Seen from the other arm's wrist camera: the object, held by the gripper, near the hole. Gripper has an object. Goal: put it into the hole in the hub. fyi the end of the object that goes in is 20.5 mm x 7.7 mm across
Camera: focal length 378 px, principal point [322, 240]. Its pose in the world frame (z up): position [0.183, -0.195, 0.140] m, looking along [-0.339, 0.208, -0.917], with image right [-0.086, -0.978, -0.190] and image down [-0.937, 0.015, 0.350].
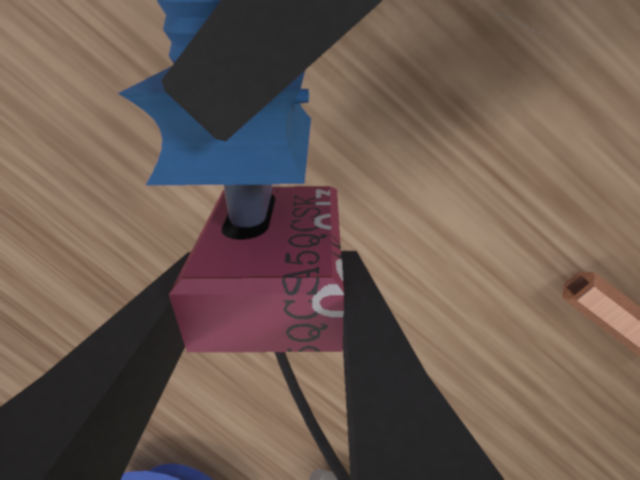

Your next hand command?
It's lined up and straight, so slide it straight in.
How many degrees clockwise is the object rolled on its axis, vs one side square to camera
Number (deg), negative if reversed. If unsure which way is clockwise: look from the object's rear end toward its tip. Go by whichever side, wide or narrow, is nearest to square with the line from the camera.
13
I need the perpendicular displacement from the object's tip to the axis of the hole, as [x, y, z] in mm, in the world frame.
[0.1, 0.8, 0.1]
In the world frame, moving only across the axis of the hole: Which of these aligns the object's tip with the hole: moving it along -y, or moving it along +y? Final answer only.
+y
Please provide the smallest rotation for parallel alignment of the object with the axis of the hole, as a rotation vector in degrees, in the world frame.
[0, 0, 0]
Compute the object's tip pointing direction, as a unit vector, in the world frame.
[-0.97, 0.11, -0.22]
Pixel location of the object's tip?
[252, 204]
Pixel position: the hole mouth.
[250, 212]
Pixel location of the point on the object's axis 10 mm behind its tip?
[247, 164]
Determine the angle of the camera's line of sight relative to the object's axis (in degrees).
62 deg
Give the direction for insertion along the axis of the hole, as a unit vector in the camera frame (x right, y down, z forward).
[0.01, 0.83, 0.55]
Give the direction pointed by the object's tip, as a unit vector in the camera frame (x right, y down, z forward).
[0.01, 0.83, 0.56]
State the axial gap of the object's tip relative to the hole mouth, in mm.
2.1 mm
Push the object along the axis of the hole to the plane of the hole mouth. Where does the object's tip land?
[253, 212]
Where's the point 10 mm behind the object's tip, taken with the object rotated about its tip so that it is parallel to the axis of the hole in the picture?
[247, 164]
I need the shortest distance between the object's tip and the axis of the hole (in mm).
0.8 mm
